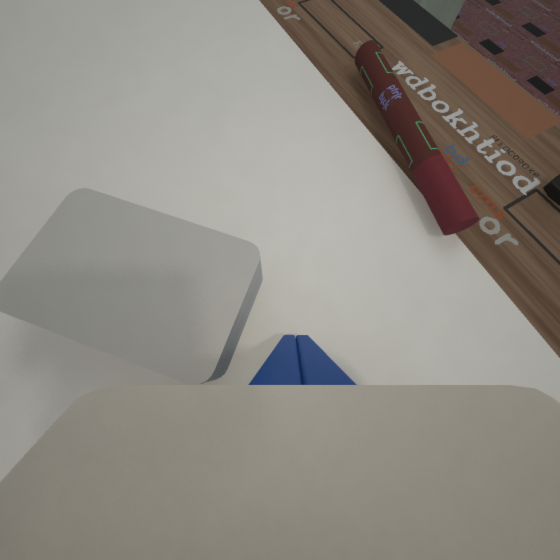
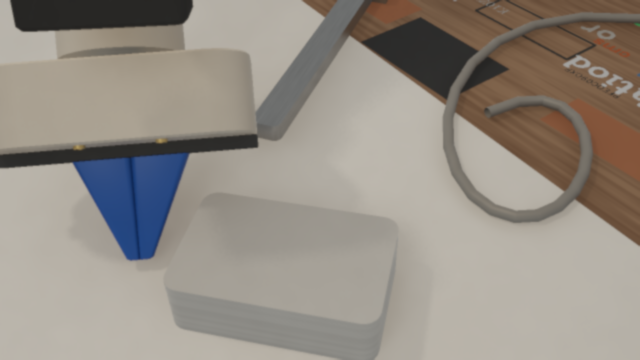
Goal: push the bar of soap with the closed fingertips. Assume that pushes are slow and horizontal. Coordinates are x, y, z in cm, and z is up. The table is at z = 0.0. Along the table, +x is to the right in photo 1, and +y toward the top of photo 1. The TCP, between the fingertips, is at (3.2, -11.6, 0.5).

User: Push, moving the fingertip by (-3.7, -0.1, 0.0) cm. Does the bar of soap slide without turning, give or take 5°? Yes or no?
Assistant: No

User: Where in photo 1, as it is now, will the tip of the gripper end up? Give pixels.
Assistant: (211, 340)

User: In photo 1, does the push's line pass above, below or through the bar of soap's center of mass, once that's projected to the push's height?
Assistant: Below it
